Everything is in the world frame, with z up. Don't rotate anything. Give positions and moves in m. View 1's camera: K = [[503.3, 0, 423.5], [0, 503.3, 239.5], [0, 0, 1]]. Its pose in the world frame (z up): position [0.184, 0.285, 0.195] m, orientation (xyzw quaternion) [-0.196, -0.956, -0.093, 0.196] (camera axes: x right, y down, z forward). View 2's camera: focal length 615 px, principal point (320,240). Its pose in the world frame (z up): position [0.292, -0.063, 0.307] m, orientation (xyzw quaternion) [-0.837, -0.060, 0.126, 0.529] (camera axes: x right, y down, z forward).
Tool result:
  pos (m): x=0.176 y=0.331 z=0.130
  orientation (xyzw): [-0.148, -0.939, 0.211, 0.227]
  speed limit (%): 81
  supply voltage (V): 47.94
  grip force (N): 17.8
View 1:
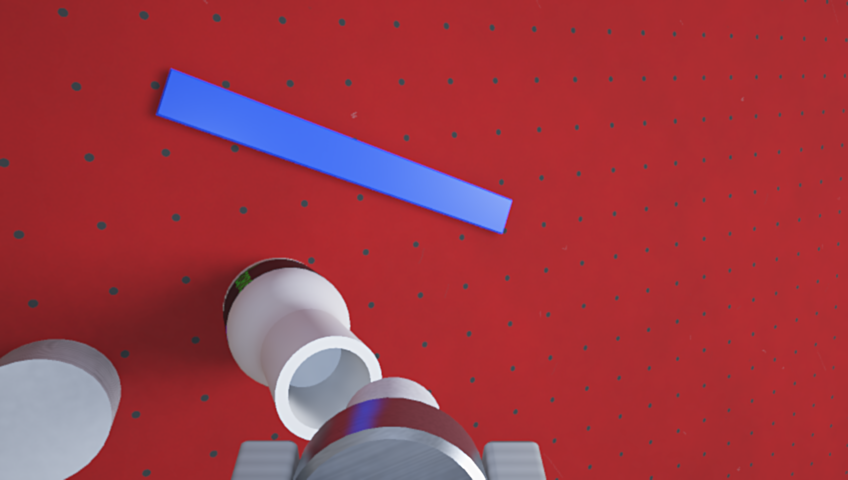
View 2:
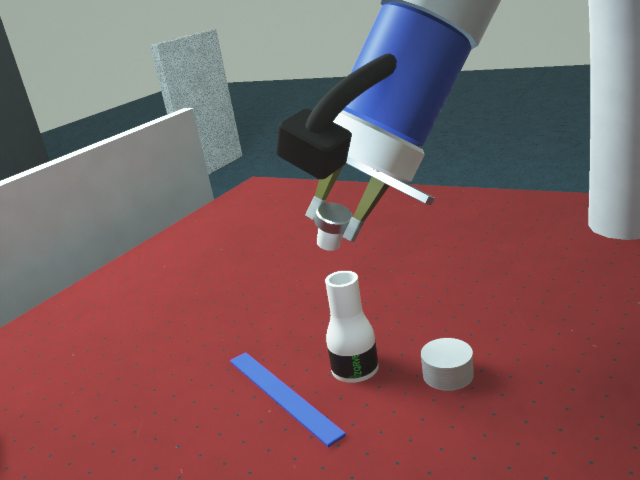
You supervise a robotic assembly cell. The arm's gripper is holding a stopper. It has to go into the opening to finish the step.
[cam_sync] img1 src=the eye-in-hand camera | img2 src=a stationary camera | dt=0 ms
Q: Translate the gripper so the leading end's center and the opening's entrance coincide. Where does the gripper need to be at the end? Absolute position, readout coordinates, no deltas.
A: x=0.181 y=0.335 z=0.098
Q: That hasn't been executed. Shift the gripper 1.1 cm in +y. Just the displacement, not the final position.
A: x=0.000 y=0.011 z=0.000
